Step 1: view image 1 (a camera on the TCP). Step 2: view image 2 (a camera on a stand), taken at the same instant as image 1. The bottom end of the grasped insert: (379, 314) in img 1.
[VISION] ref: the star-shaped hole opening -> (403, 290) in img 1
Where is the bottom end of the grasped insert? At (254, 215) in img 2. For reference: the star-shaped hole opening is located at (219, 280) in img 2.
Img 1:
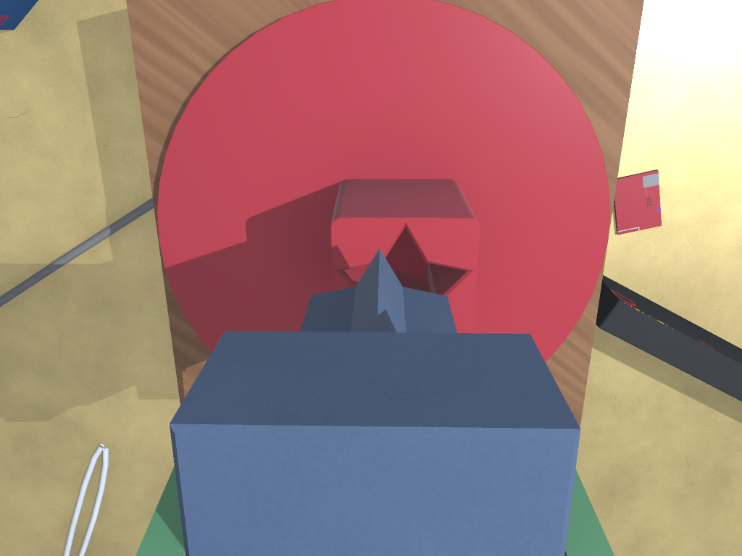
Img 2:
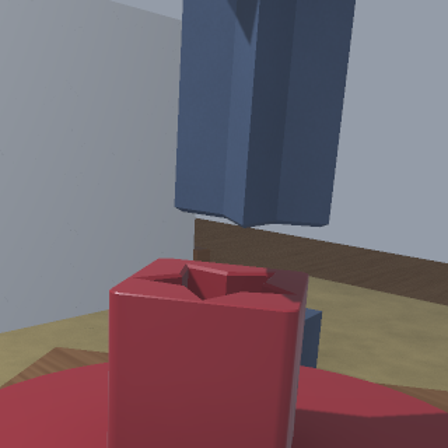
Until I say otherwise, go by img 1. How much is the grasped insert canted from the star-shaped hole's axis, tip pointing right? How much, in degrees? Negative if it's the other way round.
1

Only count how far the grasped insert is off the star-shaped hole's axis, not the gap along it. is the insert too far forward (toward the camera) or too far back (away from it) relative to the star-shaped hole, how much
too far forward, 0.8 mm

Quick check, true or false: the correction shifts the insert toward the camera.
False

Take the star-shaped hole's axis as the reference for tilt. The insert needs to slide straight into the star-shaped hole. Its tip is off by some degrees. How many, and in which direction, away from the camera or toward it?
3 degrees, away from the camera.

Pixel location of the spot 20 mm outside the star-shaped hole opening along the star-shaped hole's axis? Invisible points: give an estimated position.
(406, 314)

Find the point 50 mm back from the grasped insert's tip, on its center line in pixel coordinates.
(377, 391)

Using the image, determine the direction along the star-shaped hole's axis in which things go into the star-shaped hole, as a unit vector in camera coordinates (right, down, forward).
[0.01, -0.37, 0.93]

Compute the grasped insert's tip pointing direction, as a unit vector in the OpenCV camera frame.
[0.02, -0.33, 0.94]

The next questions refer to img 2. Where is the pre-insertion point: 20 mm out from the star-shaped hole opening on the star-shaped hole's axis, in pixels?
(223, 213)

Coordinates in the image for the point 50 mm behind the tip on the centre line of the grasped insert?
(269, 27)

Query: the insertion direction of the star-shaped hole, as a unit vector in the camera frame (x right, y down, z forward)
[-0.09, 0.95, 0.29]

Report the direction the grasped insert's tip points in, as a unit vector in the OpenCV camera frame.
[-0.09, 0.94, 0.34]

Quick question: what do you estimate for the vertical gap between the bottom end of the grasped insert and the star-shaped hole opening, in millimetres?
20.2 mm

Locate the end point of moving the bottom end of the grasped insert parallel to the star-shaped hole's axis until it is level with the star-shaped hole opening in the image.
(249, 283)

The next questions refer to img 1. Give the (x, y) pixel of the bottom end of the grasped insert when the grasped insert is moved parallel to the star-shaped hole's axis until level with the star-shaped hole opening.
(378, 290)

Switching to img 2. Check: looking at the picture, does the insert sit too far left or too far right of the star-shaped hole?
Too far right

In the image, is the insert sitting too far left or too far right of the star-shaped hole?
Right
